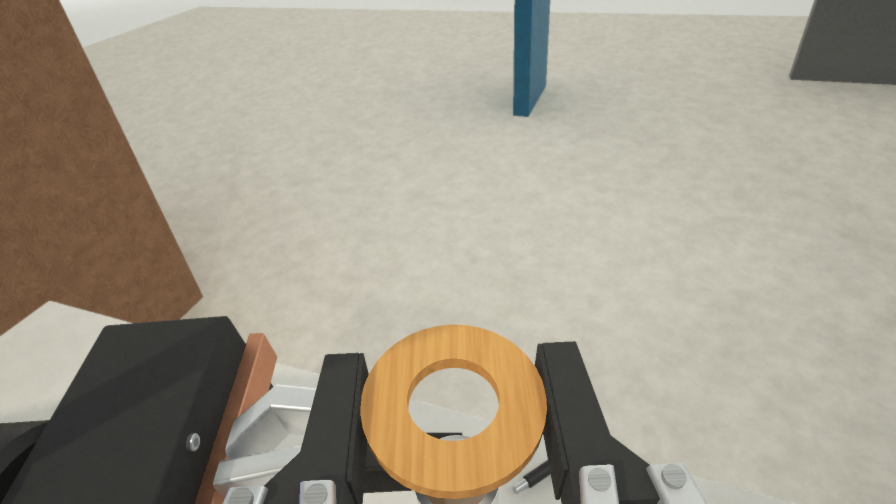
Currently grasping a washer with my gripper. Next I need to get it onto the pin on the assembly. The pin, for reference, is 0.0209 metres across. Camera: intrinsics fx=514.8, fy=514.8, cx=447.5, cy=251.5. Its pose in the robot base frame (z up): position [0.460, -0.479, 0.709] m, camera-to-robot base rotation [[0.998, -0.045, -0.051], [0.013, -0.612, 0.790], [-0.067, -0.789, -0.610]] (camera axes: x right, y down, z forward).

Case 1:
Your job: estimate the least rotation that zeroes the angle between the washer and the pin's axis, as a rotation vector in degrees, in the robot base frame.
[1, -2, 0]
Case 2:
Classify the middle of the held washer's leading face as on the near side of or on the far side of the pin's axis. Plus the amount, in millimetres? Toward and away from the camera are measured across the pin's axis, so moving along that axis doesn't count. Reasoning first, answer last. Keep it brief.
Leading end at [453, 406], pin at [455, 473]
Gap along the axis ≈ 8.5 mm
Pushed straight on, it lands at [455, 422]
Its miss has a component of 50.1 px to the far side
Scale that way ≈ 3.88 px/mm
Offset = 50.1 / 3.88 = 12.9 mm
=> far side, 12.9 mm
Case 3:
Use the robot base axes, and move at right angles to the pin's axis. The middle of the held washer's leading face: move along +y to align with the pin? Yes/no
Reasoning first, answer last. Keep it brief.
Move right ≈ -1.5 mm, along [0.99, 0.11, 0.01]
Move to the far side ≈ -12.9 mm, along [-0.11, 0.99, 0.11]
y: -1.5 × 0.11 + -12.9 × 0.99 = -12.9 mm
=> no
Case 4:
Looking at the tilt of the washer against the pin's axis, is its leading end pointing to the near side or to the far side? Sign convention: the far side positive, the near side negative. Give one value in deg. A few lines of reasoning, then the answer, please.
Leading end at [453, 406]
10 mm back along its center line: [452, 383]
If it were straight, that would be at [451, 384]
The difference has a component of 0.8 px to the far side
At about 3.77 px/mm, that's 0.8 / 3.77 = 0.2 mm
Its back end leans asin(0.2 / 10) = 1° that way, so its leading end points to the near side
=> -1
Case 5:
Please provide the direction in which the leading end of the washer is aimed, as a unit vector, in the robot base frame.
[-0.03, 0.09, -1.00]
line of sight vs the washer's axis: 30°
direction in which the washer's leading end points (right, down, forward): [0.03, 0.73, 0.68]
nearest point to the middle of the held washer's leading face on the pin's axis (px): [453, 457]
